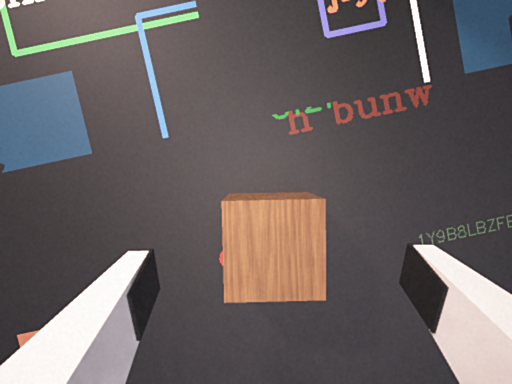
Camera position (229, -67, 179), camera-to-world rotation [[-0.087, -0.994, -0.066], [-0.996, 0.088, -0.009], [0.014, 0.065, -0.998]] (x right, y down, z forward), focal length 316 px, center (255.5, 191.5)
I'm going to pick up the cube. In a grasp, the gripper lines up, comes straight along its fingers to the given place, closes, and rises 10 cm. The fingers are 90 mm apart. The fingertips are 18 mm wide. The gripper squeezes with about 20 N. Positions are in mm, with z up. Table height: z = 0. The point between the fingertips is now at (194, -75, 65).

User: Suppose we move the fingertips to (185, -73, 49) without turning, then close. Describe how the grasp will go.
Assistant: The fingers miss it, and close on air.
